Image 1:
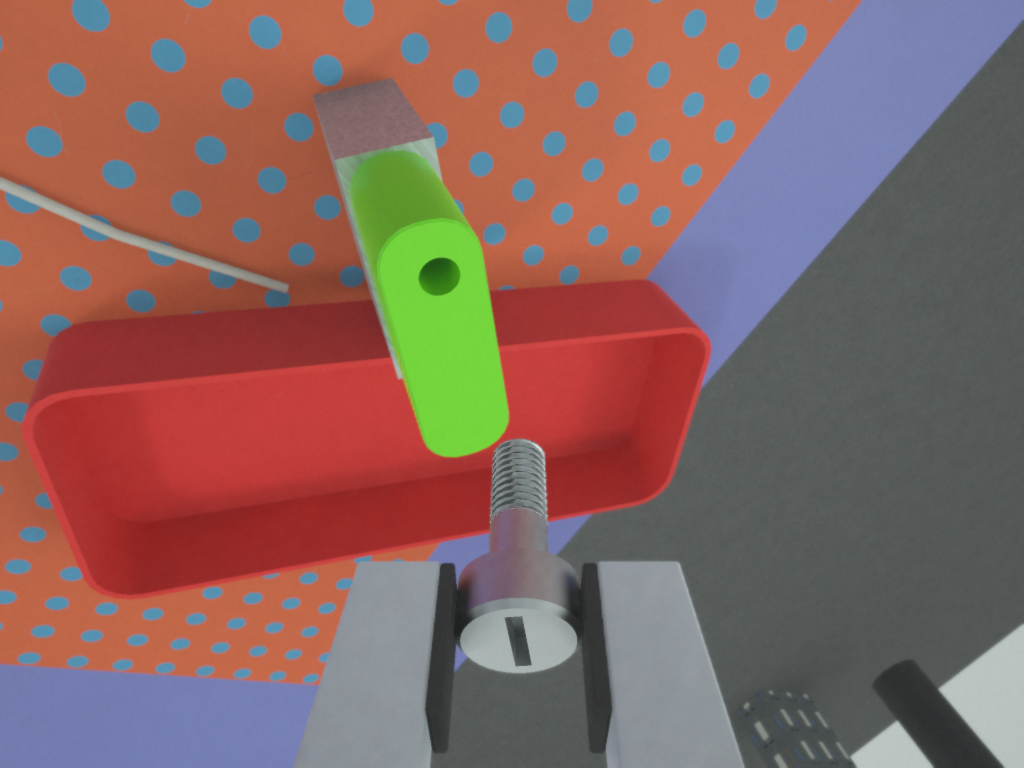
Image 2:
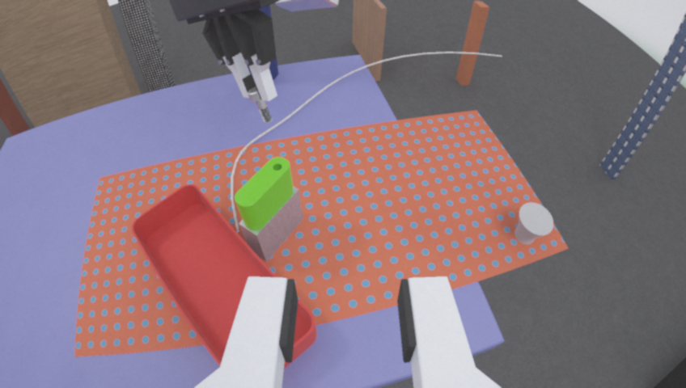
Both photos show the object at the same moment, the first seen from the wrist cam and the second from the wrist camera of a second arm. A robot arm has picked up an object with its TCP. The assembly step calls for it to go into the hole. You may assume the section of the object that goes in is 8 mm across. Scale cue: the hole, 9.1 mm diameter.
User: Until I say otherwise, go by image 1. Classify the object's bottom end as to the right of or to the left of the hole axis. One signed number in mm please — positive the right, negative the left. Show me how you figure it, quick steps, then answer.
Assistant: Tip at (518, 456), hole at (439, 276)
Gap along the axis ≈ 57.4 mm
Pushed straight in, it lands at (433, 276)
Its miss has a component of 5.9 px to the left
Scale that way ≈ 4.71 px/mm
Offset = 5.9 / 4.71 = 1.3 mm
So: -1.3
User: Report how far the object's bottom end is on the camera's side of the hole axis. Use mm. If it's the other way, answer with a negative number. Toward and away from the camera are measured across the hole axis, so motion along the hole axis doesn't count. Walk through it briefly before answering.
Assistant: Image 1: tip at (518, 456), hole at (439, 276)
Image 2: tip at (268, 121), hole at (277, 167)
Let g be the gap along the axis, d the offset away from image 1's camera, and s the offset to the right in image 1
s ≈ -1.2 mm
In image 1 it looks 29.0 mm out along the axis: 0.52 g + 0.86 d + 0.01 s = 29.0
In image 2 it looks 40.3 mm out along the axis: 0.69 g - 0.59 d - 0.43 s = 40.3
Solving: g = 57.0 mm, d = -0.7 mm
So: 0.7
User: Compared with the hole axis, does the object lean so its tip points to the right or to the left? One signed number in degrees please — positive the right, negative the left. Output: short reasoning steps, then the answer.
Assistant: Tip at (518, 456)
30 mm back along its center line: (518, 635)
If it were straight, that would be at (598, 623)
The difference has a component of 76.8 px to the left
At about 8.51 px/mm, that's 76.8 / 8.51 = 9.0 mm
Its rear end leans asin(9.0 / 30) = 17° that way, so its tip points to the right
So: 17
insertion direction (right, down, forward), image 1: [-0.32, -0.59, 0.74]
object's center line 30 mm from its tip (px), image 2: (256, 90)
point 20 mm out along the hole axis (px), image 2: (274, 152)
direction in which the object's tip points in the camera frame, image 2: [0.23, 0.75, 0.63]
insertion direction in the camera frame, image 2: [-0.02, 0.62, 0.78]
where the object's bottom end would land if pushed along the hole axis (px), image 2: (276, 166)
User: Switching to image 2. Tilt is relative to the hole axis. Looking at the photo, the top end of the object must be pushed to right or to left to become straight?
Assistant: right
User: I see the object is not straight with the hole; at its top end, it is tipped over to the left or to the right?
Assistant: It is tipped to the left.
